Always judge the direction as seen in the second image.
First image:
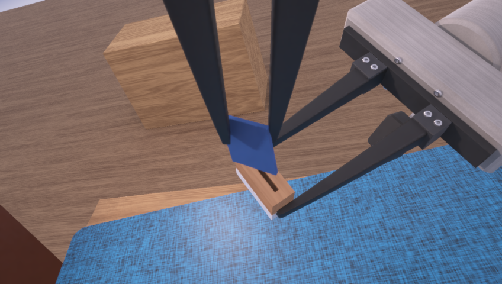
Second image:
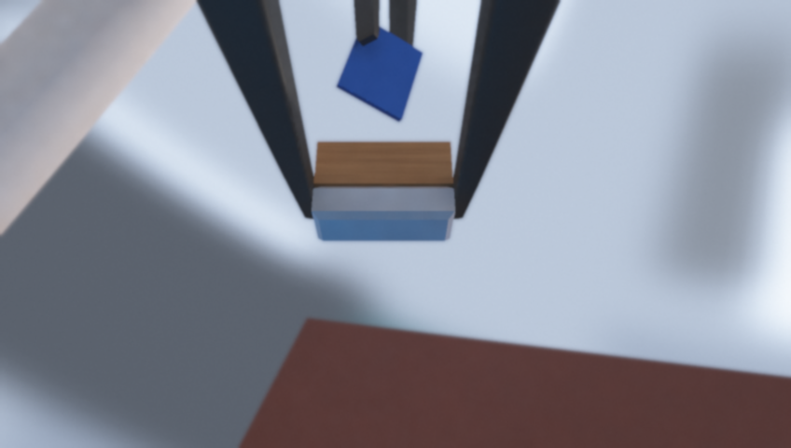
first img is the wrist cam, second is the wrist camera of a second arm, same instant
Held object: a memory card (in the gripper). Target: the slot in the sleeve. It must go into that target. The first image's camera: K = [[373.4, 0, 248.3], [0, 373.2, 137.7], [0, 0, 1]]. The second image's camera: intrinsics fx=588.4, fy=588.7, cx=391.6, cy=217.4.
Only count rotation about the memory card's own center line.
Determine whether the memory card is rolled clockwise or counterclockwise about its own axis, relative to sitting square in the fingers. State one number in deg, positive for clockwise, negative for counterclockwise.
-29

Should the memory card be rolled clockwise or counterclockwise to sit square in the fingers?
Clockwise
